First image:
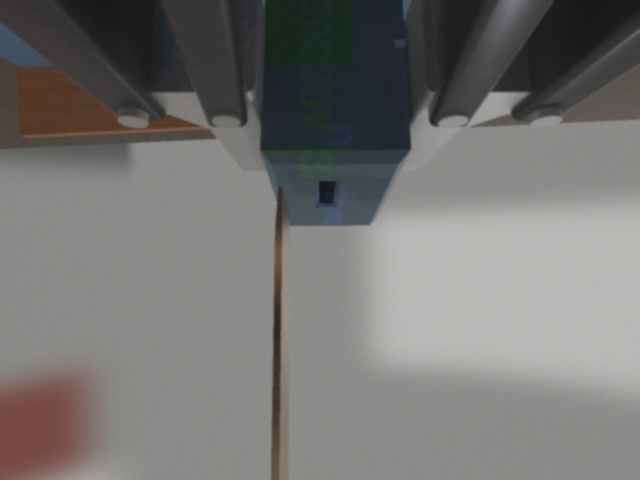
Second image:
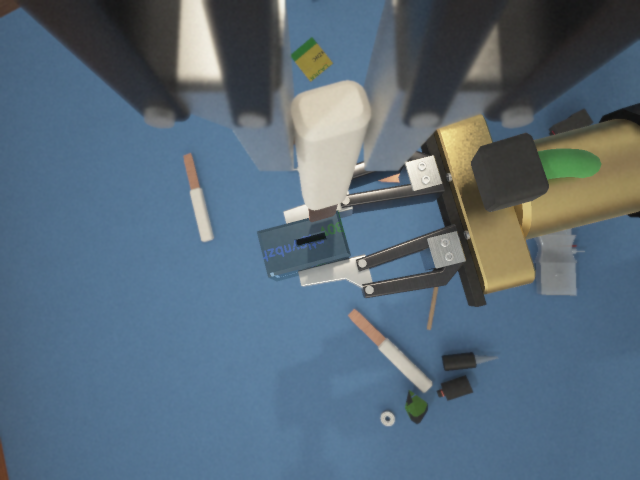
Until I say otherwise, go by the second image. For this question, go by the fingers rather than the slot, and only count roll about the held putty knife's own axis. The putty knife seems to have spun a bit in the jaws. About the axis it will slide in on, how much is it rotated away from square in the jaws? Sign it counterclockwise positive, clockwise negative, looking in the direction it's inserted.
16°
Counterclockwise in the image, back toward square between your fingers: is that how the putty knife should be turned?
No
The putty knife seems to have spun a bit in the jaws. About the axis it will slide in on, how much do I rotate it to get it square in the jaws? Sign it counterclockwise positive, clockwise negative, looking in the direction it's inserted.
-16°
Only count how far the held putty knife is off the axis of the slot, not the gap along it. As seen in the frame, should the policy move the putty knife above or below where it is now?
Below
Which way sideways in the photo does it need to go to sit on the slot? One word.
left
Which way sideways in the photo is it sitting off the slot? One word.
right
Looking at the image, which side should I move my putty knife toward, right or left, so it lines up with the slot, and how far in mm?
Left, 6 mm
